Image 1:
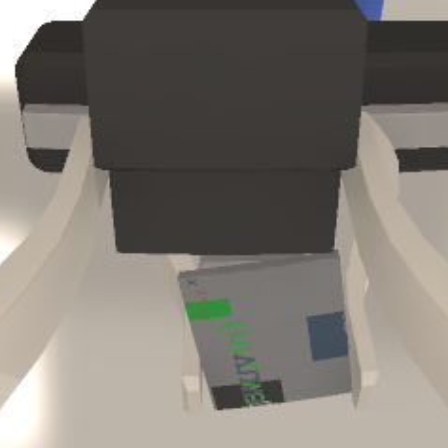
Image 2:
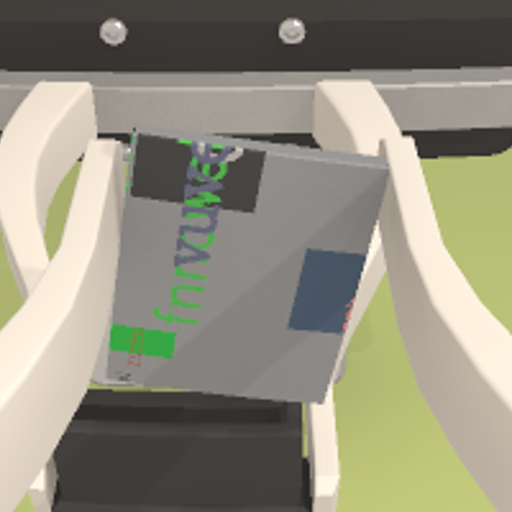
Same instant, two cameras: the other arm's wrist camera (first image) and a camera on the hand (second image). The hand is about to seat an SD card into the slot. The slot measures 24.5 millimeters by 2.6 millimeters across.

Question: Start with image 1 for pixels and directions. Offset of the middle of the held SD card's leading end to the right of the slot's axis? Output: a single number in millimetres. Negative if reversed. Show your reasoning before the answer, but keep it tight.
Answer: Leading end at [257, 265], slot at [224, 240]
Gap along the axis ≈ 6.4 mm
Pushed straight in, it lands at [259, 230]
Its miss has a component of 34.0 px to the right
Scale that way ≈ 7.12 px/mm
Offset = 34.0 / 7.12 = 4.8 mm
Answer: 4.8
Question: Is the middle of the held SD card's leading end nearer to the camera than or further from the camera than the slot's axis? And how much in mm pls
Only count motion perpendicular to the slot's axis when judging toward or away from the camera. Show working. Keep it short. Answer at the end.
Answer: Leading end at [257, 265], slot at [224, 240]
Gap along the axis ≈ 6.4 mm
Pushed straight in, it lands at [259, 230]
Its miss has a component of 10.0 px further from the camera
Scale that way ≈ 4.13 px/mm
Offset = 10.0 / 4.13 = 2.4 mm
Answer: further, 2.4 mm
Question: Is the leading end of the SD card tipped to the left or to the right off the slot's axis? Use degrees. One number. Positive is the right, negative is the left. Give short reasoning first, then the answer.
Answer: Leading end at [257, 265]
30 mm back along its center line: [281, 392]
If it were straight, that would be at [253, 393]
The difference has a component of 28.7 px to the right
At about 5.81 px/mm, that's 28.7 / 5.81 = 4.9 mm
Its tail end leans asin(4.9 / 30) = 9° that way, so its leading end points to the left
Answer: -9
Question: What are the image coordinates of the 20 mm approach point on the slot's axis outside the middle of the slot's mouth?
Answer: [224, 339]
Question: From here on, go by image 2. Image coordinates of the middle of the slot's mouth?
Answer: [175, 411]
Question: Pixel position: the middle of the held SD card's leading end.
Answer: [215, 388]
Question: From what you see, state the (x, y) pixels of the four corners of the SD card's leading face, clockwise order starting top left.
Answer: [107, 367], [321, 392], [322, 405], [105, 380]
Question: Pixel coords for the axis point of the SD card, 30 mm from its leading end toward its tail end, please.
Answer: [259, 164]
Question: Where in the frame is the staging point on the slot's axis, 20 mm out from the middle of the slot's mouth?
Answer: [165, 282]
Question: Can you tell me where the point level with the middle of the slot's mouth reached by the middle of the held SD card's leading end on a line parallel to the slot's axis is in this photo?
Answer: [217, 425]
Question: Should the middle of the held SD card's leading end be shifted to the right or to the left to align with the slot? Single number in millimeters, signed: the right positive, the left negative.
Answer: -4.6
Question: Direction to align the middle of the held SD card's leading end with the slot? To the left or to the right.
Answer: left
